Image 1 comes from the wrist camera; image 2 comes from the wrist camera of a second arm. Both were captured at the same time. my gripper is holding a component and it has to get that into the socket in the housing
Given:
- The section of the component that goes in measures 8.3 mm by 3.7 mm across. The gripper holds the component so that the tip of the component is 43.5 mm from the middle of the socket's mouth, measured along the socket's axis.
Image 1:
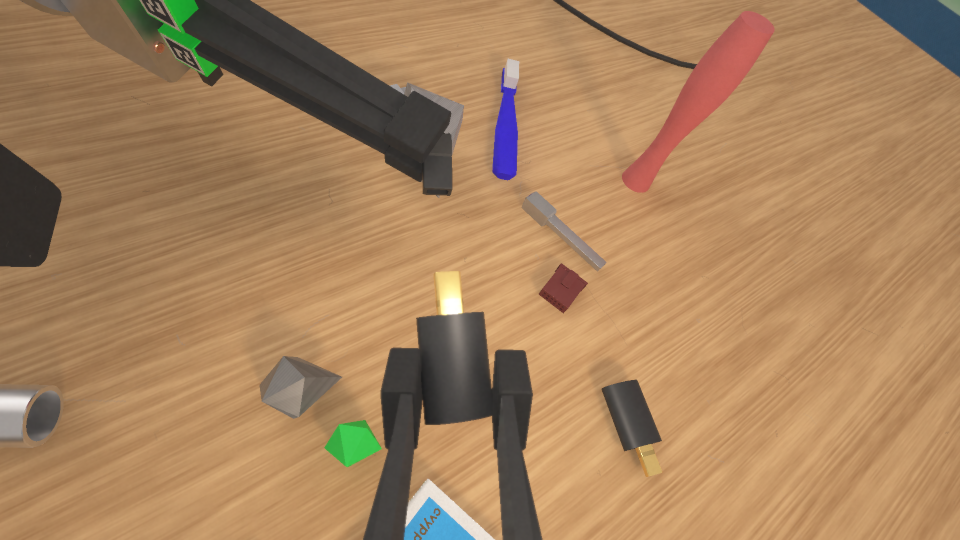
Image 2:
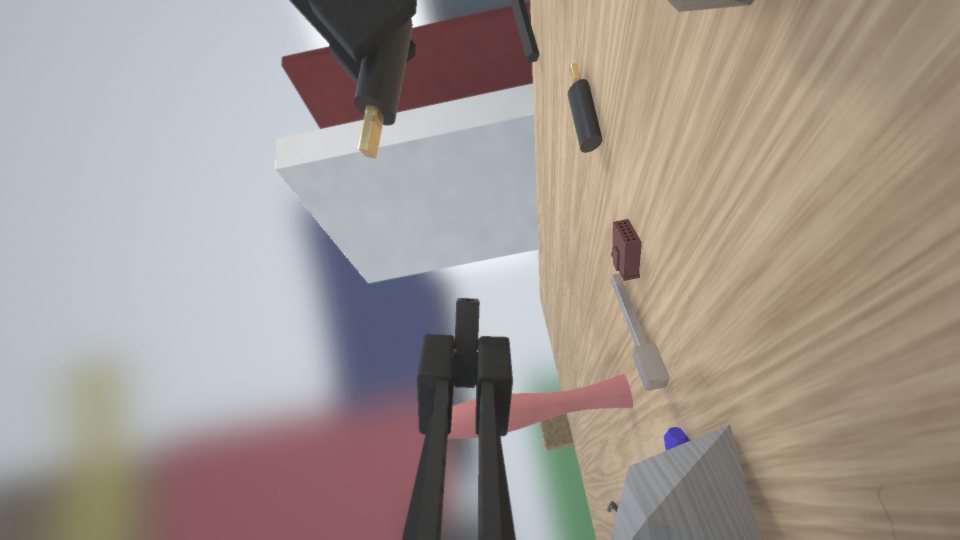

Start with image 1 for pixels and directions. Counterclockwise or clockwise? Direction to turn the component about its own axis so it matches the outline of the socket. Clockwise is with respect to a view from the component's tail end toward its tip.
counterclockwise

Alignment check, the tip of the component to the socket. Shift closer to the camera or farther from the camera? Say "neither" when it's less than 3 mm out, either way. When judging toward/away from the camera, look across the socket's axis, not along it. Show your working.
Image 1: tip at (446, 272), socket at (437, 191)
Image 2: tip at (367, 153), socket at (468, 299)
Let g be the gap along the axis, d the offset away from image 1's camera, and s the offset to the right in image 1
s ≈ 3.0 mm
In image 1 it looks 24.9 mm out along the axis: 0.9 g + 0.44 d = 24.9
In image 2 it looks -32.3 mm across the axis (right is positive): 1.0 d - 0.1 s = -32.3
Solving: g = 43.3 mm, d = -32.0 mm
Answer: farther

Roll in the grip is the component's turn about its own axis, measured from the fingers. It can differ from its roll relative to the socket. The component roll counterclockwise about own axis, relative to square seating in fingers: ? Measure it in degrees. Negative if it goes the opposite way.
-14

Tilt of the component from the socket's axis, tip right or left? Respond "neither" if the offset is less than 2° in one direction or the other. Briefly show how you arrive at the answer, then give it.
Tip at (446, 272)
30 mm back along its center line: (455, 369)
If it were straight, that would be at (448, 369)
The difference has a component of 7.8 px right
At about 3.34 px/mm, that's 7.8 / 3.34 = 2.3 mm
Its tail end leans asin(2.3 / 30) = 4° that way, so its tip points left
Answer: left

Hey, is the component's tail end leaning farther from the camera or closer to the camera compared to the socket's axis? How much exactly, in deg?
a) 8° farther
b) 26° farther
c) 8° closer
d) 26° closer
a

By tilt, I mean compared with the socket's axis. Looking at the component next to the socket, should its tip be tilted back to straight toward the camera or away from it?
Its tip should be tilted back away from the camera.
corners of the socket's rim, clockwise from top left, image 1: (427, 189), (448, 190), (447, 194), (426, 193)
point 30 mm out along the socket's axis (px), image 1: (438, 262)
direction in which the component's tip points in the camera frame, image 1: [-0.10, -0.98, 0.14]
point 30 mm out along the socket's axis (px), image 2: (471, 202)
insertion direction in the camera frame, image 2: [-0.04, 1.00, 0.02]
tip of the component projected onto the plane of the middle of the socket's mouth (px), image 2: (362, 296)
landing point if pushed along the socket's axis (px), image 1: (445, 149)

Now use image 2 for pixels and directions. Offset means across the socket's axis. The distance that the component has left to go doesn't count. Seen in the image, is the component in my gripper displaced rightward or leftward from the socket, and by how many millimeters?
Leftward, 32.1 mm

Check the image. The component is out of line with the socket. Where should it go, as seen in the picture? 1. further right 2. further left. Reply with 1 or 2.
1

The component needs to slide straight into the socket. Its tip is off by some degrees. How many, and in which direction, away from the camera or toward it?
4 degrees, toward the camera.
